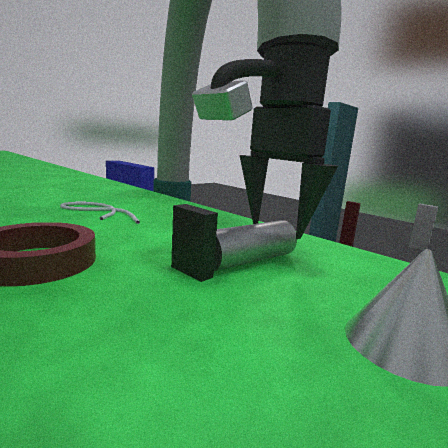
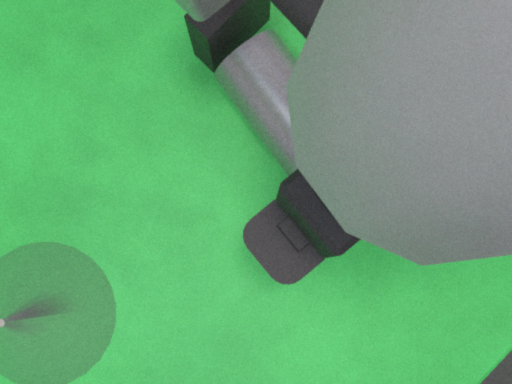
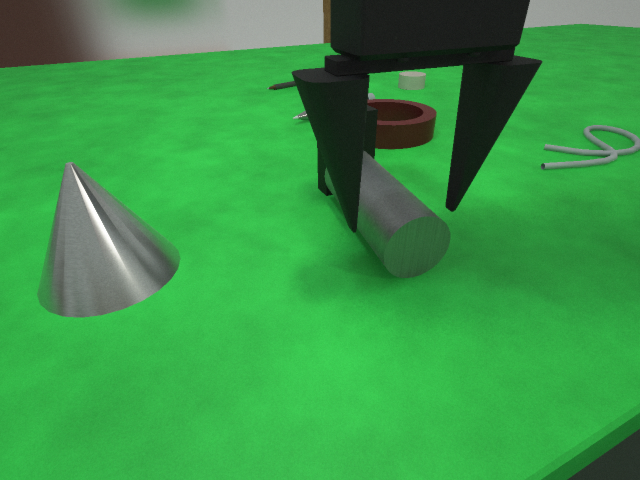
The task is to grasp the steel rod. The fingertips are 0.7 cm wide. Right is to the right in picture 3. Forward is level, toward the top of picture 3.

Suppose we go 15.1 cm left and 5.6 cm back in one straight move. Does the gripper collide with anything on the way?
Yes
